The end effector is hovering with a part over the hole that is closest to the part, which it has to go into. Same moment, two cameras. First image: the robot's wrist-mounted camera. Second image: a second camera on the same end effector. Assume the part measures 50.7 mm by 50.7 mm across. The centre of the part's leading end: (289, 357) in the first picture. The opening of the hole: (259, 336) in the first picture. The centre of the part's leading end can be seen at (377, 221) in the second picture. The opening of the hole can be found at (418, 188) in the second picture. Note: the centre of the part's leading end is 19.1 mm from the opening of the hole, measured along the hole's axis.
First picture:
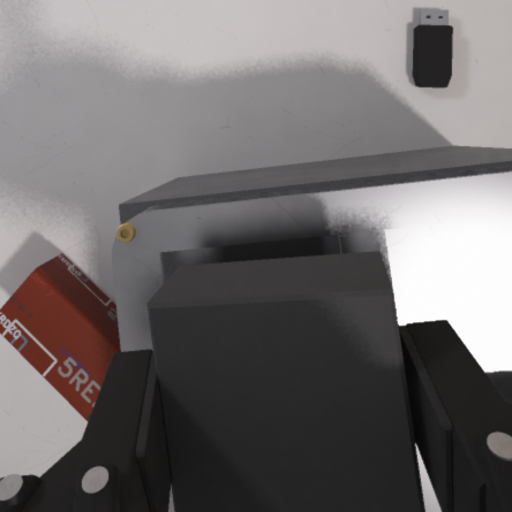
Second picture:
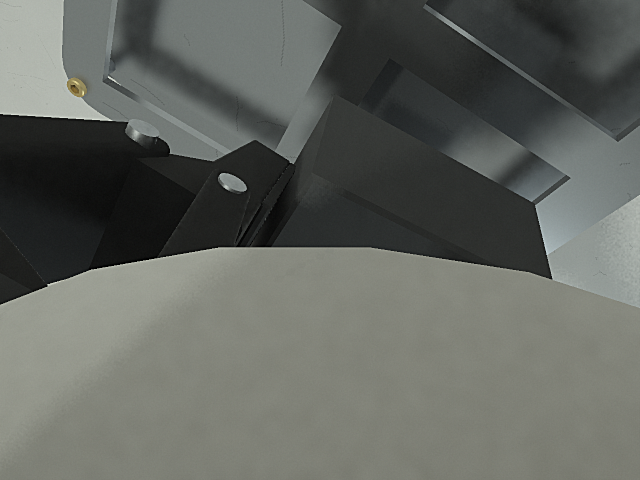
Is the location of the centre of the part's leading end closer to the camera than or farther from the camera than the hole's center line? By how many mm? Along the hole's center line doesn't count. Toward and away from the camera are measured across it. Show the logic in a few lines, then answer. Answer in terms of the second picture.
The second picture: leading end at (377, 221), hole at (418, 188)
The first picture: leading end at (289, 357), hole at (259, 336)
Let g be the gap along the axis, d the offset away from the second picture's camera, and s the offset to the right in the second picture
s ≈ -7.9 mm
In the second picture it looks 9.9 mm out along the axis: 0.62 g + 0.78 d + 0.04 s = 9.9
In the first picture it looks 4.3 mm out along the axis: 0.34 g - 0.8 d + 0.5 s = 4.3
Solving: g = 19.2 mm, d = -2.2 mm
Answer: 2.2 mm closer

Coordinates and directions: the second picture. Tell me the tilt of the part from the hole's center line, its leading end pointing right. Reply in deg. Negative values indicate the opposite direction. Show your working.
Leading end at (377, 221)
10 mm back along its center line: (374, 250)
If it were straight, that would be at (368, 249)
The difference has a component of 5.4 px right
At about 4.28 px/mm, that's 5.4 / 4.28 = 1.3 mm
Its rear end leans asin(1.3 / 10) = 7° that way, so its leading end points left
Answer: -7

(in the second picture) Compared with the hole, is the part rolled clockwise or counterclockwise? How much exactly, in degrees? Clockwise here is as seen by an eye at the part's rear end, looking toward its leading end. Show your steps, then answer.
Across its leading end, its midline runs from (289, 177) to (458, 261)
Matched to the hole, that would run from (289, 177) to (457, 261)
So it's rolled about 0°
Answer: 0°

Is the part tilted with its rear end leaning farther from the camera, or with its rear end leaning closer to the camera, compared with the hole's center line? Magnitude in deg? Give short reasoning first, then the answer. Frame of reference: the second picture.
Leading end at (377, 221)
10 mm back along its center line: (374, 250)
If it were straight, that would be at (368, 249)
The difference has a component of 0.3 px closer to the camera
At about 2.91 px/mm, that's 0.3 / 2.91 = 0.1 mm
Its rear end leans asin(0.1 / 10) = 1° that way, so its leading end points farther from the camera
Answer: 1° closer
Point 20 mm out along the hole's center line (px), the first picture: (258, 365)
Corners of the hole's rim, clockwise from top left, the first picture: (159, 252), (339, 234), (366, 425), (180, 437)
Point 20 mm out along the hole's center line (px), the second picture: (406, 237)
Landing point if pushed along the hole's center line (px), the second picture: (391, 175)
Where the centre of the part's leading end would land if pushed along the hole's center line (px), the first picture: (287, 330)

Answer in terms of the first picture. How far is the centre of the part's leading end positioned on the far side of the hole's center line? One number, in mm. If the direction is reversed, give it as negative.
-1.8

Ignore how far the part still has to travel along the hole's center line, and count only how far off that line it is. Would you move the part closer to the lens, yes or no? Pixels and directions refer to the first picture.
No
